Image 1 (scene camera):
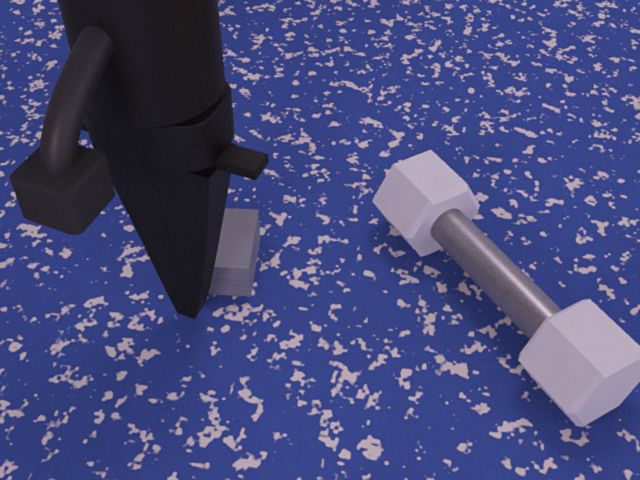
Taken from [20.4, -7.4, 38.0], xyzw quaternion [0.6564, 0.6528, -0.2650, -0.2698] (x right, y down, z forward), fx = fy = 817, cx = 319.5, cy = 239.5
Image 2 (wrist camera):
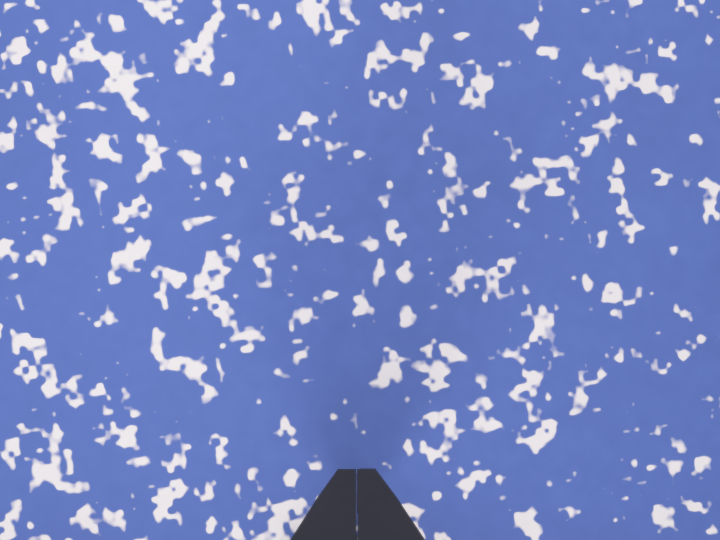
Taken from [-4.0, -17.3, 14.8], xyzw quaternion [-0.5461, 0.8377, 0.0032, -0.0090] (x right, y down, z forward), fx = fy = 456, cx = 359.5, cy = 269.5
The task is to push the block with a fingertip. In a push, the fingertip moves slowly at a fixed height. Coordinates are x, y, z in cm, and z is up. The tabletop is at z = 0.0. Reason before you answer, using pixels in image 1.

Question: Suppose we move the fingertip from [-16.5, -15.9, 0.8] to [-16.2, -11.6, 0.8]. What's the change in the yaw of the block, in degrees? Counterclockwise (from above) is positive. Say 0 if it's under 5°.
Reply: Center of mass: [227, 251]
Path: [179, 235] to [246, 238]
Looking along the push, its line passes 1.6 cm left of the center of mass.
Pushing on the left turns it clockwise.
Answer: -58
